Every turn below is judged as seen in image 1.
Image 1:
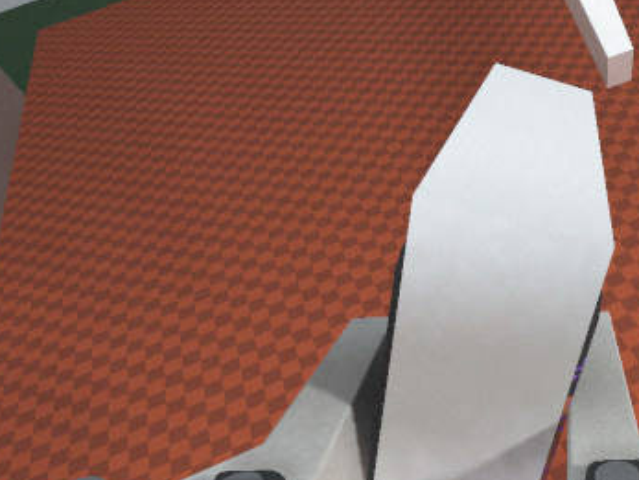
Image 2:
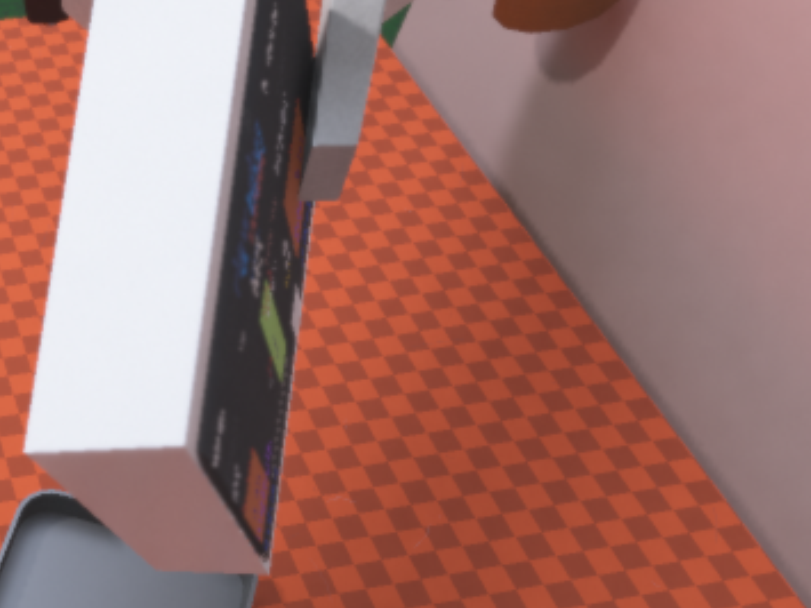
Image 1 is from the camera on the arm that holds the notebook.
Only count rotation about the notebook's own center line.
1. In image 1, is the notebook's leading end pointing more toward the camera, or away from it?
away

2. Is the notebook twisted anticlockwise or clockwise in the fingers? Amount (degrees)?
17° clockwise

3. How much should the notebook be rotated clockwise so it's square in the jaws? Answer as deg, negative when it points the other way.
-17
